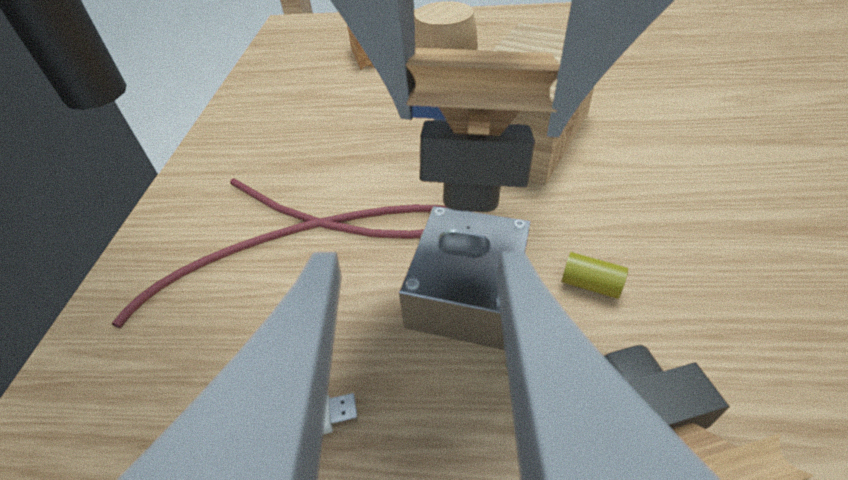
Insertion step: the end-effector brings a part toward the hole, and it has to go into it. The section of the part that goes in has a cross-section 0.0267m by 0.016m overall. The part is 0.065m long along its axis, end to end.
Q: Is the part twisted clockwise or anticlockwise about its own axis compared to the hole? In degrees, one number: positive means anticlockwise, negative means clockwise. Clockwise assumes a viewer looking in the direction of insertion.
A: 11
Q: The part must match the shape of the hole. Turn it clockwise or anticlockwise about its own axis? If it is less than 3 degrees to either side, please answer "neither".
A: Clockwise
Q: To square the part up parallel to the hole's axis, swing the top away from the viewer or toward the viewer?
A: Toward
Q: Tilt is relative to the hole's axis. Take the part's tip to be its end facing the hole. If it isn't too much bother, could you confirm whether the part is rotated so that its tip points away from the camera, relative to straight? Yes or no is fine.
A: No
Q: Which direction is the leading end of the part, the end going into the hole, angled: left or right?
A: left
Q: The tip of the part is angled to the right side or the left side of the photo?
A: It is angled to the left side.
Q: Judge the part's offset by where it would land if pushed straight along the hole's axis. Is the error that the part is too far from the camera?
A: No
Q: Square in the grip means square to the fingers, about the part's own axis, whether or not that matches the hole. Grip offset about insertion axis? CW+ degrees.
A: -11°
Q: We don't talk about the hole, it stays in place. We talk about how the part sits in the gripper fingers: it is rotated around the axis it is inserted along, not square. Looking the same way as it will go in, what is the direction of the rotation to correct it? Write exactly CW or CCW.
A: CW
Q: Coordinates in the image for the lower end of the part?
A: x=470, y=204
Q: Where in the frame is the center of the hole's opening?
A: x=463, y=243
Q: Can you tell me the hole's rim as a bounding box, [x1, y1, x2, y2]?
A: [438, 230, 488, 256]
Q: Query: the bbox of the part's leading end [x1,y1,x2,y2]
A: [444, 196, 496, 212]
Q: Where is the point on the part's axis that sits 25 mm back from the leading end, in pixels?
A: x=474, y=154
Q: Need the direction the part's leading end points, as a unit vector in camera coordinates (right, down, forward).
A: [-0.02, 0.84, 0.55]
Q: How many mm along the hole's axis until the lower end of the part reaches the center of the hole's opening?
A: 30.3 mm
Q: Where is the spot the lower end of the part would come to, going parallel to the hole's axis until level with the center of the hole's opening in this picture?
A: x=469, y=247
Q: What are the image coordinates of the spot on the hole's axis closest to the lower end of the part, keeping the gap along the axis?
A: x=463, y=200
